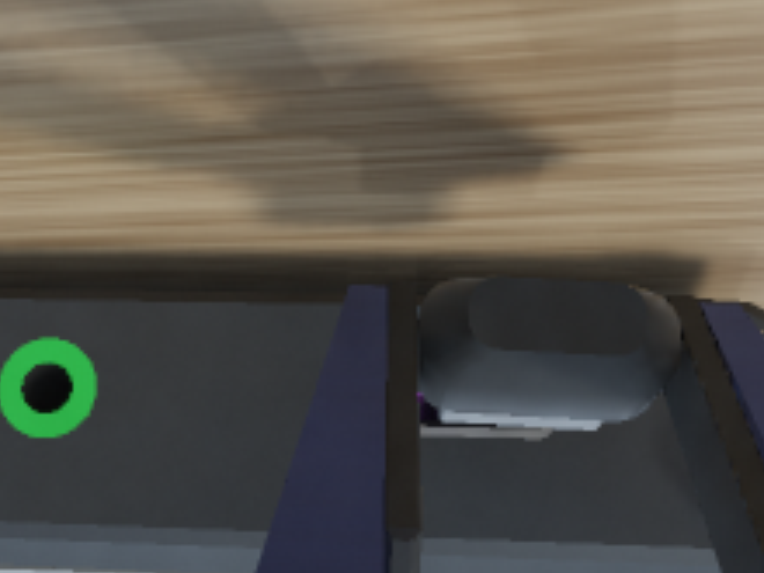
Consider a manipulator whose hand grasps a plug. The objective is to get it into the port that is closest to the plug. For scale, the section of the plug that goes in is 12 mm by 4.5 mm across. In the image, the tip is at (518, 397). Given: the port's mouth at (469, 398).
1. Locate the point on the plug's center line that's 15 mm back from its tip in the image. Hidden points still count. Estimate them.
(536, 359)
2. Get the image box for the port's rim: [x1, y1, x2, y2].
[394, 367, 544, 429]
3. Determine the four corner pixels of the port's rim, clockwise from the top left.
(395, 367), (544, 371), (544, 429), (394, 425)
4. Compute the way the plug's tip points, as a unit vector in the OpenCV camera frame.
[0.09, 0.31, 0.95]
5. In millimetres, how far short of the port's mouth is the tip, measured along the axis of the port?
Unclear when looking along the axis: probably 9 to 26 mm. A side view would settle it.
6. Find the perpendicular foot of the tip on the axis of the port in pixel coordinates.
(466, 368)
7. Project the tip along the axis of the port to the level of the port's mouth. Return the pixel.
(517, 425)
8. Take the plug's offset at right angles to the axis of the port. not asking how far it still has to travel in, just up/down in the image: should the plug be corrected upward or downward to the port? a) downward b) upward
b
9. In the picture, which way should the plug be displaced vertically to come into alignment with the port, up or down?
Up
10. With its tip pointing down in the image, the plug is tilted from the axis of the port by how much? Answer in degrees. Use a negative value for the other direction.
-1.1
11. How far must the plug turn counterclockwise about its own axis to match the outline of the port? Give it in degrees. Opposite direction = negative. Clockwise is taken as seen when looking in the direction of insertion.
1.2
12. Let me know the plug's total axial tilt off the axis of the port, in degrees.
4.5
